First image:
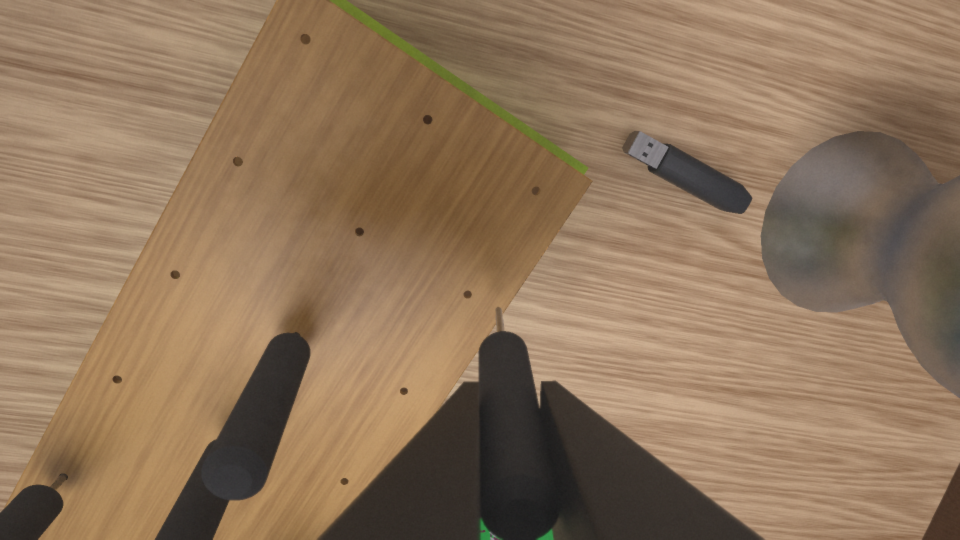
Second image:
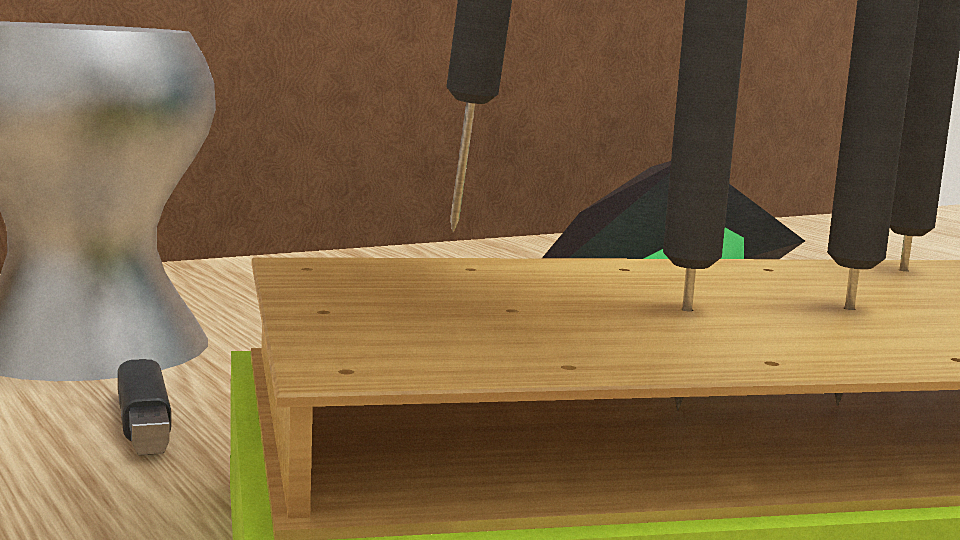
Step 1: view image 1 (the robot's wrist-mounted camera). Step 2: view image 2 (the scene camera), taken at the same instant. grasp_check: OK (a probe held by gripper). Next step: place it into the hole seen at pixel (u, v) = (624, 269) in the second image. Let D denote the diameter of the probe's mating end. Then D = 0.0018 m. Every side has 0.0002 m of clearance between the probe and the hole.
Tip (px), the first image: (498, 307)
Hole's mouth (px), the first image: (403, 391)
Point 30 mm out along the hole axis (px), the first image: (404, 454)
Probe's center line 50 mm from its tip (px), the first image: (508, 403)
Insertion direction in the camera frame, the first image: [-0.13, -0.28, 0.95]
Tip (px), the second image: (452, 232)
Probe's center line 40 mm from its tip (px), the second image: (480, 35)
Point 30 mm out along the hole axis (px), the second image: (636, 124)
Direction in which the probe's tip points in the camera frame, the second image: [-0.14, 0.94, 0.30]
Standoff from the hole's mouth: 6 mm
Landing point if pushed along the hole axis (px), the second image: (451, 262)
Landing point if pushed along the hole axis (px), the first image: (494, 299)

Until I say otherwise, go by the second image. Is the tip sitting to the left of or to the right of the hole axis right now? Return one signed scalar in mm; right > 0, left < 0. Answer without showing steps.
-36

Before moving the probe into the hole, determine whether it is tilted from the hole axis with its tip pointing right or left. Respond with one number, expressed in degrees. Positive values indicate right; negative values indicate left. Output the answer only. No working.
-5

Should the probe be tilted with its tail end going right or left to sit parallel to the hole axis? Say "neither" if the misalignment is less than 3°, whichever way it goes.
Left

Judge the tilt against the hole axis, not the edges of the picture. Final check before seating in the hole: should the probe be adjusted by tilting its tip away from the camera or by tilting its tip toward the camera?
It should be adjusted by tilting its tip 5° toward the camera.

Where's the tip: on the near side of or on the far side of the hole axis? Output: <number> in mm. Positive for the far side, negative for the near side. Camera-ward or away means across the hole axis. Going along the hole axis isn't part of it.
-4

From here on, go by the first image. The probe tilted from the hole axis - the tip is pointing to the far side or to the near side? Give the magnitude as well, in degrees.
Far side, 1°
